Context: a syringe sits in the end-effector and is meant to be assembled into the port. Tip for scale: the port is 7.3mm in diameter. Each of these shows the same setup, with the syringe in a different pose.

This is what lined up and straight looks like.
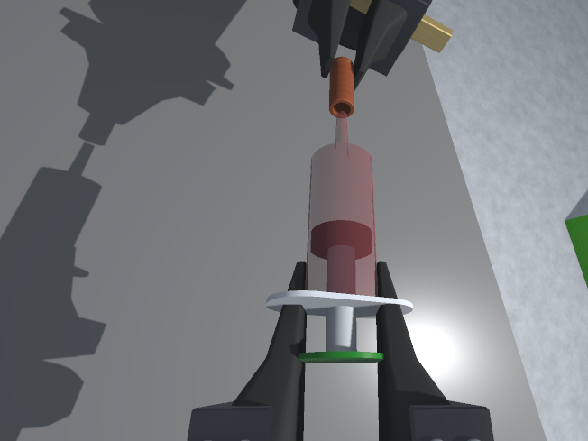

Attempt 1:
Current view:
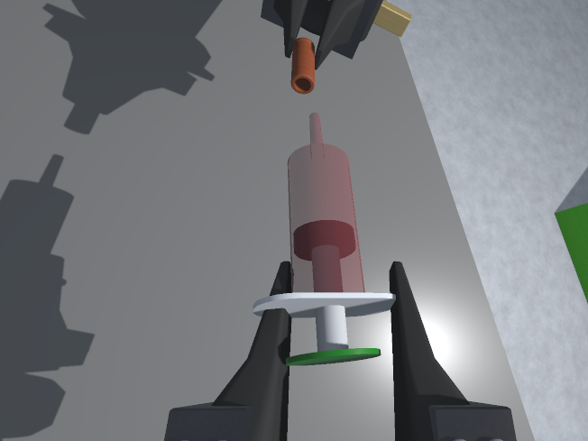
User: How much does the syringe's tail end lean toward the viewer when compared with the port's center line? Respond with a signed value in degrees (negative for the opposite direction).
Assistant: 1

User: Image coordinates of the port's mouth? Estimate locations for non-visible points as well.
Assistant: [302, 85]

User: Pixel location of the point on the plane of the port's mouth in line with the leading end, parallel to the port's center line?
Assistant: [314, 76]

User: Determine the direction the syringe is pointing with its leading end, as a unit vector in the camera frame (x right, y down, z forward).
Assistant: [-0.10, -0.91, 0.40]

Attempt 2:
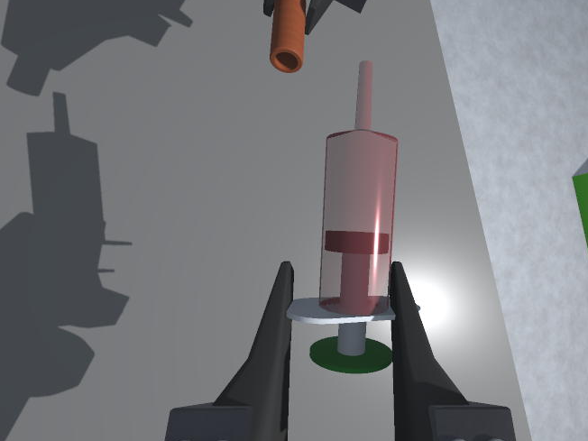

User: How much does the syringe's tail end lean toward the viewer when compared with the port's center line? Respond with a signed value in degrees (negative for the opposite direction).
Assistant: -18

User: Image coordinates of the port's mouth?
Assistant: [286, 61]

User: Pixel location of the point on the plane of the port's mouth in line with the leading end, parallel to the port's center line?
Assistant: [366, 61]

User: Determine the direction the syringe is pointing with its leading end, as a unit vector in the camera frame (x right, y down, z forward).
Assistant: [0.05, -1.00, -0.07]

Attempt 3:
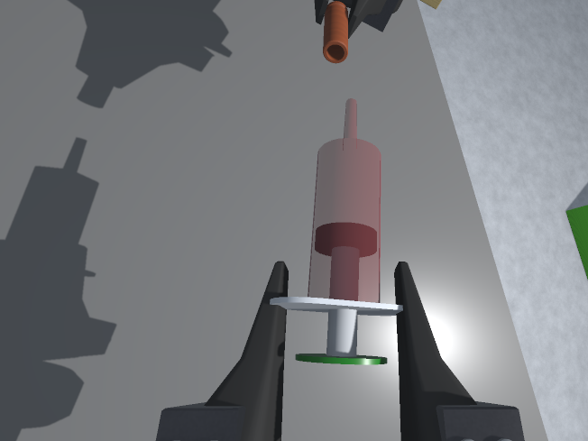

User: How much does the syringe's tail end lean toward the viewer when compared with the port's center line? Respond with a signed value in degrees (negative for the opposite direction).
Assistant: -5

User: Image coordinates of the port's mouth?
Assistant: [335, 52]

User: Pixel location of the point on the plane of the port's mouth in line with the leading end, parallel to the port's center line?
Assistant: [351, 54]

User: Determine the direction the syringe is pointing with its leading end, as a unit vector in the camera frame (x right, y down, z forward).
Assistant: [0.04, -0.96, 0.29]

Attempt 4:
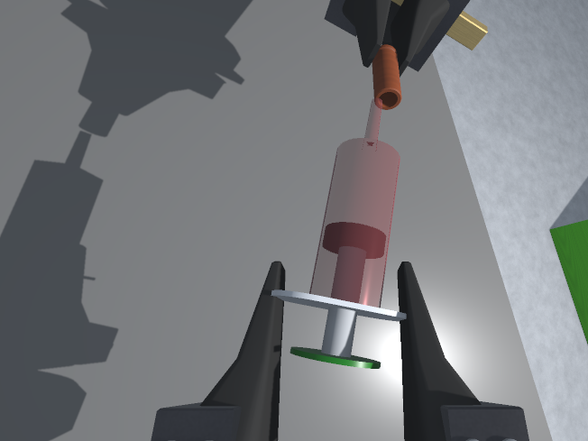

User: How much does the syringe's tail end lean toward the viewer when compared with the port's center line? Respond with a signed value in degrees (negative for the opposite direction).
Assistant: -7

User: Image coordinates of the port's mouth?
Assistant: [388, 99]

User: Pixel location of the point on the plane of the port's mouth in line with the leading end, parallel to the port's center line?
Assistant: [376, 99]

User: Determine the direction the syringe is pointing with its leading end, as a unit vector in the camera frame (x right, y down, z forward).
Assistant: [0.16, -0.95, 0.26]

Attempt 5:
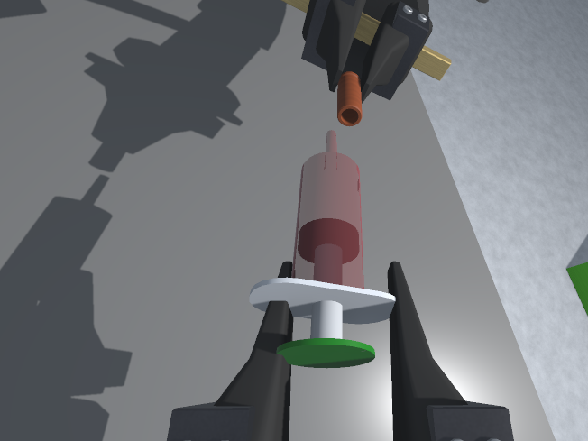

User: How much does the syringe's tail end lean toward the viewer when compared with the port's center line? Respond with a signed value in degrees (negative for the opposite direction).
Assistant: 0

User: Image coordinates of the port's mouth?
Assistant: [349, 116]

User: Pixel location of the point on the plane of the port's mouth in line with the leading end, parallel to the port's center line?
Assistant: [331, 131]

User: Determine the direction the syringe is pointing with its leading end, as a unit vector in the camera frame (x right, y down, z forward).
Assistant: [0.00, -0.85, 0.53]

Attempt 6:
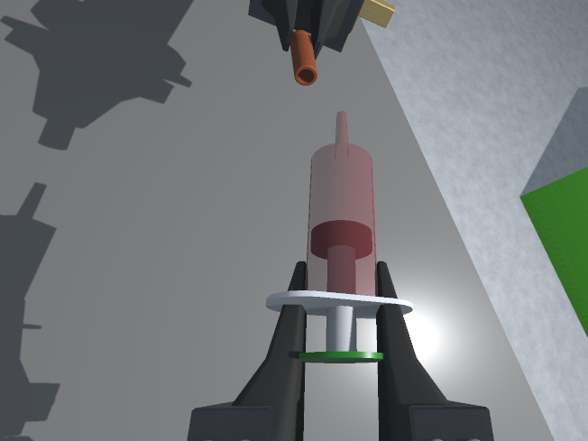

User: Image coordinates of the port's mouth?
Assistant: [306, 76]

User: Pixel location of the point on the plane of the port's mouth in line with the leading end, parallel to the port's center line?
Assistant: [331, 65]

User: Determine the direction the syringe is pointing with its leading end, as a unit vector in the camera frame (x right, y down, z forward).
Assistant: [0.00, -0.92, 0.39]

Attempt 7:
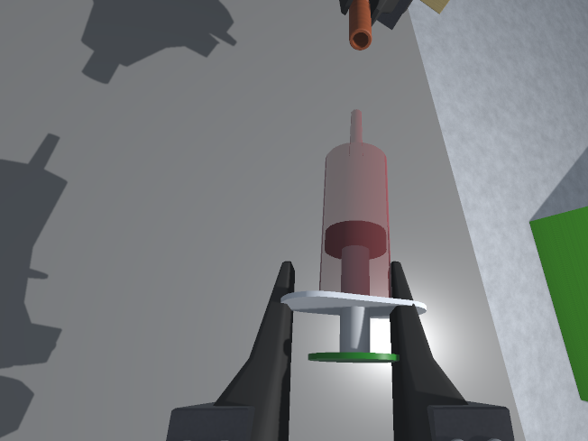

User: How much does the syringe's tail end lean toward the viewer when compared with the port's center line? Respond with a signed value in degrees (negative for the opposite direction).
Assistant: -1

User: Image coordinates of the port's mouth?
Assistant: [360, 40]

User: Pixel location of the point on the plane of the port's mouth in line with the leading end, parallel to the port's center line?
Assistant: [354, 38]

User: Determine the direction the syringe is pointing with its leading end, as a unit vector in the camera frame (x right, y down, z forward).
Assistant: [0.02, -0.93, 0.38]
